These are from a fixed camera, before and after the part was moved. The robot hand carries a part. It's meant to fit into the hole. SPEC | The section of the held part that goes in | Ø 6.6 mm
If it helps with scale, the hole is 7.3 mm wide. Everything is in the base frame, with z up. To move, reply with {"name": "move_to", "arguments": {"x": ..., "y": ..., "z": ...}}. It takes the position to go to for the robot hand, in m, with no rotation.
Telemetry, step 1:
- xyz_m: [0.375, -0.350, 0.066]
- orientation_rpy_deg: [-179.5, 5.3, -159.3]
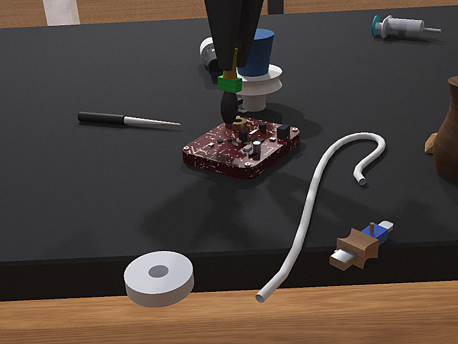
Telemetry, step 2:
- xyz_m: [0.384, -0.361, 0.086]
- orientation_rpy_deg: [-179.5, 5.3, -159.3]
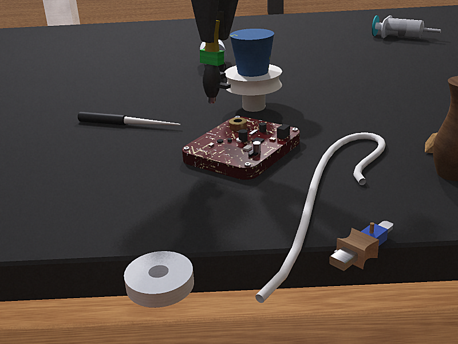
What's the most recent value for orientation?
[-179.5, 5.3, -159.3]
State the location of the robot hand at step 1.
[0.375, -0.350, 0.066]
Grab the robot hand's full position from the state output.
[0.384, -0.361, 0.086]
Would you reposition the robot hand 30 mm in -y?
{"name": "move_to", "arguments": {"x": 0.384, "y": -0.391, "z": 0.086}}
